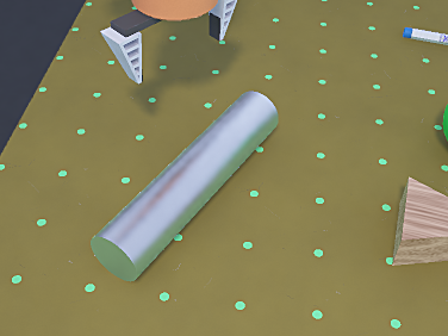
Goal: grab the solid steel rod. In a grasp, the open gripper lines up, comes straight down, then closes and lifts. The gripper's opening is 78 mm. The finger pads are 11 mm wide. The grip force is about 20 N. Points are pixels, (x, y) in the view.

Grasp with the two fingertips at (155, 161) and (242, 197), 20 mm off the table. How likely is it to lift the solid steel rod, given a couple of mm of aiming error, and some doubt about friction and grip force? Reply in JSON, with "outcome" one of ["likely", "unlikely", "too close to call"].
{"outcome": "too close to call"}
